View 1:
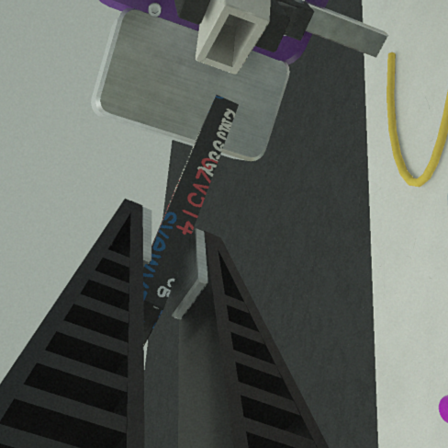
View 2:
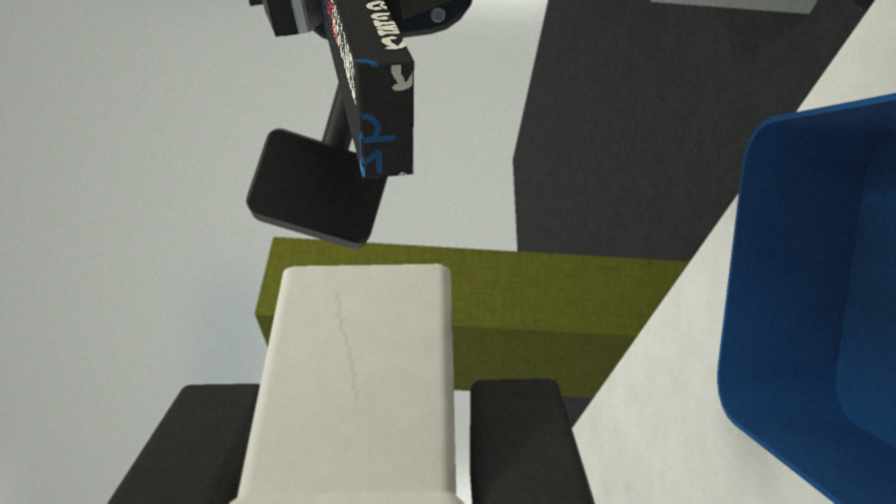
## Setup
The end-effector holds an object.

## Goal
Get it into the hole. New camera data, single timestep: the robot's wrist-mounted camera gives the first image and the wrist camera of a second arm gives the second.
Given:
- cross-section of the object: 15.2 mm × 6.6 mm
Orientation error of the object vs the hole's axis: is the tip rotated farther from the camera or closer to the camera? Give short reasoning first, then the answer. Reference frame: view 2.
Tip at (387,124)
30 mm back along its center line: (356,37)
If it were straight, that would be at (396,3)
The difference has a component of 34.5 px farther from the camera
At about 6.0 px/mm, that's 34.5 / 6.0 = 5.8 mm
Its rear end leans asin(5.8 / 30) = 11° that way, so its tip points closer to the camera
So: closer
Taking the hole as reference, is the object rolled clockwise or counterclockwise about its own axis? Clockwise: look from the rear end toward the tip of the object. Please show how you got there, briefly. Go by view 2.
Across its tip, its midline runs from (360,126) to (414,122)
Matched to the hole, that would run from (360,128) to (414,120)
So it's rolled about 4° counterclockwise
So: counterclockwise
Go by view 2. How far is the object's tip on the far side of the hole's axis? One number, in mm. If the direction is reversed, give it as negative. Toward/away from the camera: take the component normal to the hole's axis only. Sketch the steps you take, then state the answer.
View 2: tip at (387,124), hole at (378,335)
View 1: tip at (217,120), hole at (230,41)
Let g be the gap along the axis, d the offset away from view 2's camera, and s the offset to the right in view 2
s ≈ -0.7 mm
In view 2 it looks 25.5 mm out along the axis: 0.85 g - 0.53 d = 25.5
In view 1 it looks 20.9 mm out along the axis: 0.65 g - 0.74 d + 0.16 s = 20.9
Solving: g = 27.2 mm, d = -4.5 mm
So: -4.5
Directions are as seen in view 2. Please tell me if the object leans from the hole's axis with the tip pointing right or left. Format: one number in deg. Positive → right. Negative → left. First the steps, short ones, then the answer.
Tip at (387,124)
30 mm back along its center line: (356,37)
If it were straight, that would be at (396,3)
The difference has a component of 38.6 px left
At about 6.45 px/mm, that's 38.6 / 6.45 = 6.0 mm
Its rear end leans asin(6.0 / 30) = 12° that way, so its tip points right
So: 12
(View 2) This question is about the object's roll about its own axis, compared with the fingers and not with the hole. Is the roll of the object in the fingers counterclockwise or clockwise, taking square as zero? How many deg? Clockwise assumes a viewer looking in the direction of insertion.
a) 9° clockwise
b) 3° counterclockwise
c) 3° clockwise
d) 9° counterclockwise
d
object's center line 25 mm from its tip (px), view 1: (196,174)
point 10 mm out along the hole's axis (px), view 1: (228,65)
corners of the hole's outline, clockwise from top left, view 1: (229,13), (258,24), (232,67), (205,57)
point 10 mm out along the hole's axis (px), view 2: (383,257)
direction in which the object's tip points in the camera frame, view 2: [0.24, 0.63, -0.74]
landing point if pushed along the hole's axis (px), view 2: (373,310)
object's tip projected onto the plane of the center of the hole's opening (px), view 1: (224,52)
